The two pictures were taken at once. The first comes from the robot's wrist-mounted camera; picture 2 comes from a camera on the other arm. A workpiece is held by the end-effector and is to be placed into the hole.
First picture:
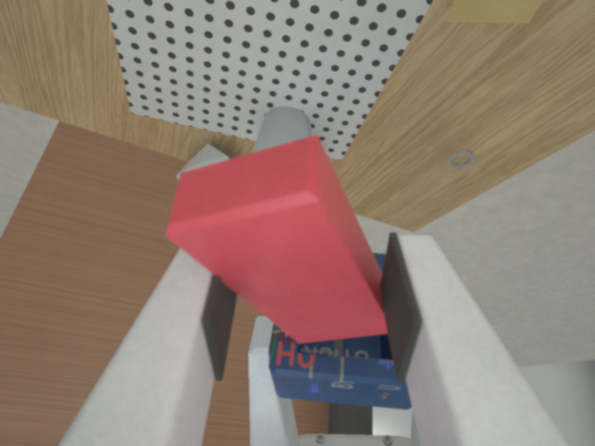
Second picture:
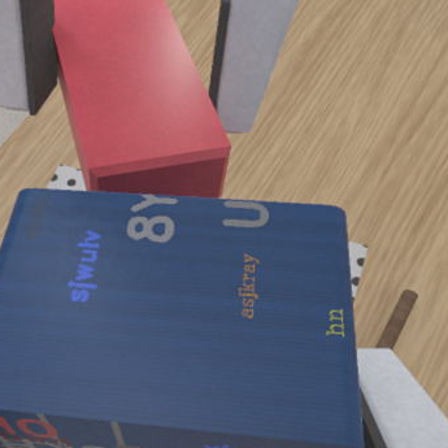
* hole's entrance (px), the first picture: (348, 327)
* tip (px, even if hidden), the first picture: (344, 315)
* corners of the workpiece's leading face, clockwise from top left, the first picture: (305, 303), (384, 291), (389, 330), (305, 339)
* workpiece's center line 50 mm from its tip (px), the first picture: (262, 211)
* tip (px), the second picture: (161, 188)
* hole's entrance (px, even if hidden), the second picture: (166, 250)
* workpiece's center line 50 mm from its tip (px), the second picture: (105, 24)
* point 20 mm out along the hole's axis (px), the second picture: (178, 164)
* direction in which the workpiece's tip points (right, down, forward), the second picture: [0.24, 0.83, -0.50]
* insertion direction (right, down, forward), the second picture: [-0.12, 0.85, -0.51]
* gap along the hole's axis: 13 mm
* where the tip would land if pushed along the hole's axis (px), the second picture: (152, 244)
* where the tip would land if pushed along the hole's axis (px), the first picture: (340, 331)
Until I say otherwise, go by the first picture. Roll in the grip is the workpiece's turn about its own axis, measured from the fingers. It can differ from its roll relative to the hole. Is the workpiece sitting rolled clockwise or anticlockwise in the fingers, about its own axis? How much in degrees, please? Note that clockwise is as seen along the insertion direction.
clockwise, 0.1°
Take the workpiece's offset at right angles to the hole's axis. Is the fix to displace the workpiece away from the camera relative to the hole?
Yes
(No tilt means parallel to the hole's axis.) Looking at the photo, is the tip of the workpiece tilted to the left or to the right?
To the right.
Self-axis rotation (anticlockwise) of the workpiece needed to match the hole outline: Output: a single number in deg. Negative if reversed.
-4.6
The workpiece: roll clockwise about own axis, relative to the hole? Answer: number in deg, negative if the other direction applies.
-4.6
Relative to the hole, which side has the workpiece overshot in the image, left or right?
Left
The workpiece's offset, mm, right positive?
-2 mm
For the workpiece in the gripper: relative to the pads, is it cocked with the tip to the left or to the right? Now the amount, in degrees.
right, 21.1°
